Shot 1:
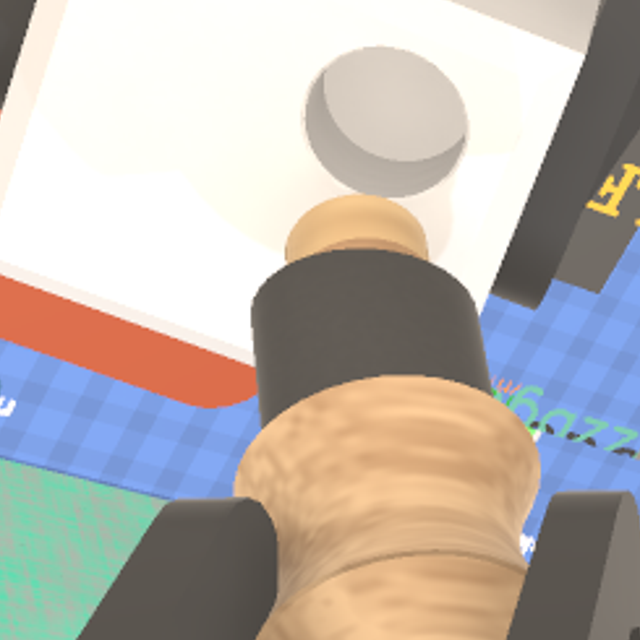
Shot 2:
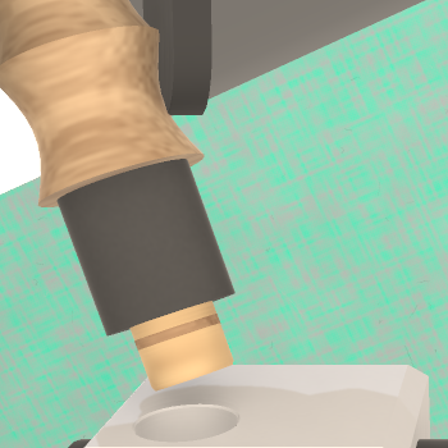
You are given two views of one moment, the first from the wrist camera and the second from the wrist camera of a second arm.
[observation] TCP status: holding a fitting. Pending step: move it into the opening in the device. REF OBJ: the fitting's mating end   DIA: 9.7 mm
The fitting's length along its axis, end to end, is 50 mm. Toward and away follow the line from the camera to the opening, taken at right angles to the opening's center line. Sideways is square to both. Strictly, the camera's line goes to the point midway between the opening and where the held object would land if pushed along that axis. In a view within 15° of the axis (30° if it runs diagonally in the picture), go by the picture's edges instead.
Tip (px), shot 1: [355, 245]
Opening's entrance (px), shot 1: [385, 125]
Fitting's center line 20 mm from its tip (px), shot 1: [383, 443]
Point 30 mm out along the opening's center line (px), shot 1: [306, 297]
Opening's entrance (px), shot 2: [186, 422]
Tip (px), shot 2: [194, 377]
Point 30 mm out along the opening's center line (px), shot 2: [162, 150]
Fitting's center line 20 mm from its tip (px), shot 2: [134, 213]
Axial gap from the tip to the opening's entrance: 2.4 mm
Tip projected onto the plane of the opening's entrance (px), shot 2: [196, 396]
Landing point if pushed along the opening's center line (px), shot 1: [361, 233]
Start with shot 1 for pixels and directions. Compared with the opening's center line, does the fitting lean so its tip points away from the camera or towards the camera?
Towards
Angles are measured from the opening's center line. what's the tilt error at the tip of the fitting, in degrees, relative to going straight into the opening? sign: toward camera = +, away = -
+11°
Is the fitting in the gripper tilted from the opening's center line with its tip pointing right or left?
Left
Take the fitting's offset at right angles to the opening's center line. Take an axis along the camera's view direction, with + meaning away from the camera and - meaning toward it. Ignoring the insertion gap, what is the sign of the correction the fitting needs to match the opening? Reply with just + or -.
-
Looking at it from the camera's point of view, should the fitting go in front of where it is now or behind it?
front
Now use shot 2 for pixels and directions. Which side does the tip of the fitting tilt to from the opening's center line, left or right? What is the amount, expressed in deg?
14° right
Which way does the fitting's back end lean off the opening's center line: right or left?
Left
